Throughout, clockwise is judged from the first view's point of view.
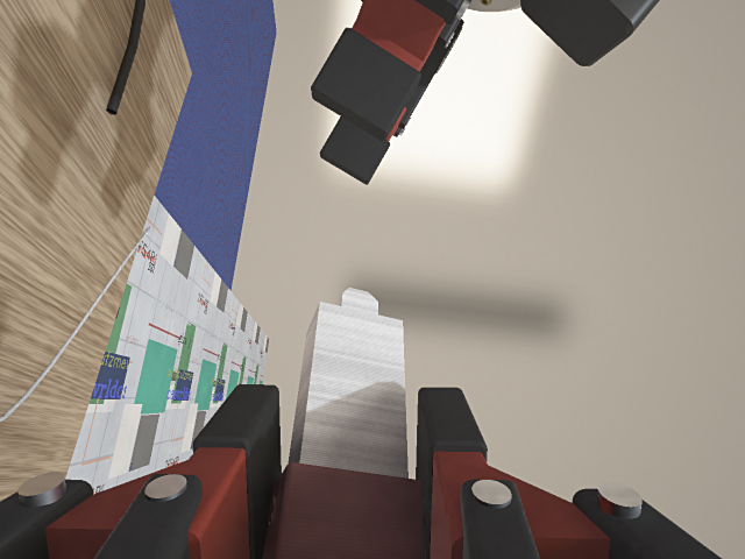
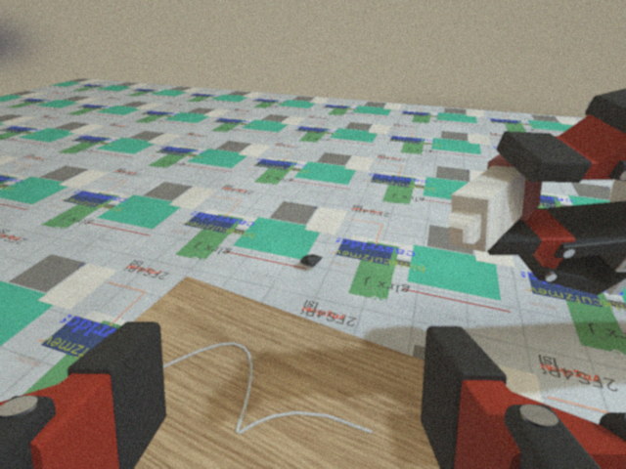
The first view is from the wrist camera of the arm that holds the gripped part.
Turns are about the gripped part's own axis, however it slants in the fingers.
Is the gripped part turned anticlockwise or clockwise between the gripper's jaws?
Clockwise
